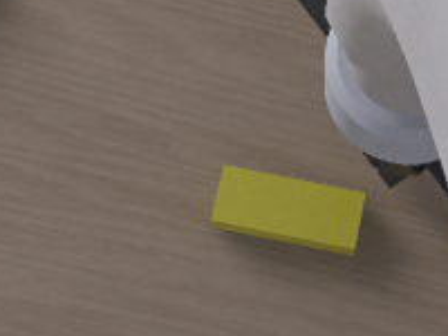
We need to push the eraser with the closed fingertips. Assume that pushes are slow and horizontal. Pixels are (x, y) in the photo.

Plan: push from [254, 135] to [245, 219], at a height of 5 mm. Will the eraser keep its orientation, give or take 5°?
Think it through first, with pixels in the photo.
In the photo, it goes mostly down.
The center of mass is at [288, 210].
The push's line passes left of the center of mass.
Pushing down, left of the center of mass, turns it counterclockwise.
Answer: No
